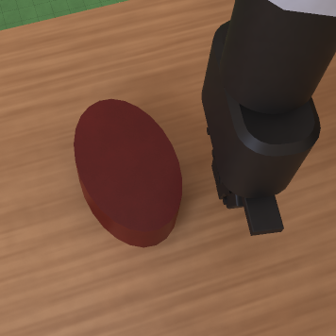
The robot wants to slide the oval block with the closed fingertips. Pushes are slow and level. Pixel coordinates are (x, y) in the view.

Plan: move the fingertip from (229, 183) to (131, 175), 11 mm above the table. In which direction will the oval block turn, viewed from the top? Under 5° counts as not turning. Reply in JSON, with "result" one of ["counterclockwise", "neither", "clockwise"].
{"result": "neither"}
